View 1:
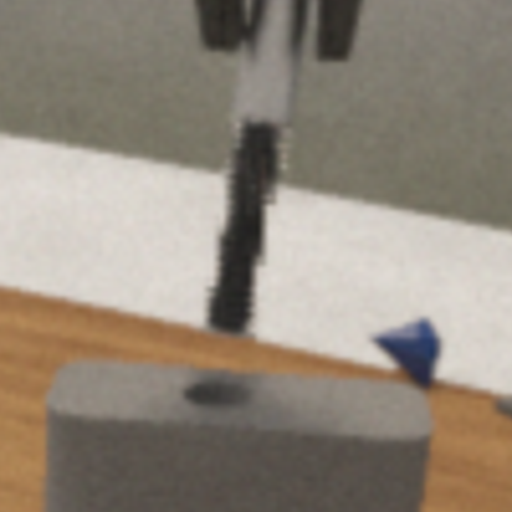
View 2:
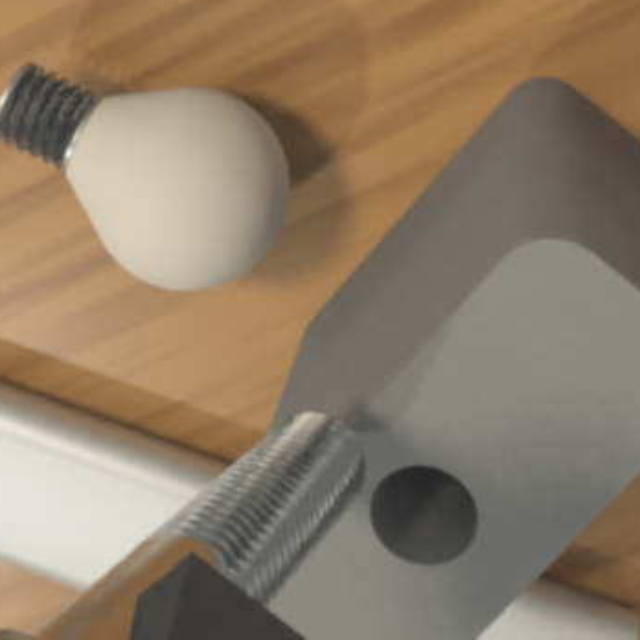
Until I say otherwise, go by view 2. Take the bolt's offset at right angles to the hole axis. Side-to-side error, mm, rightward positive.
-11.1 mm
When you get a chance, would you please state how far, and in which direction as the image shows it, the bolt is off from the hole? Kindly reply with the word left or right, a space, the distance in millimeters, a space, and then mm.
left 11.1 mm
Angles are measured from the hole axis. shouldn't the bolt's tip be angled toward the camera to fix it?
yes
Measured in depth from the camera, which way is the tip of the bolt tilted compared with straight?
Away from the camera
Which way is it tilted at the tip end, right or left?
right
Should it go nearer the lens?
No
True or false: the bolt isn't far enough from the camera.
True
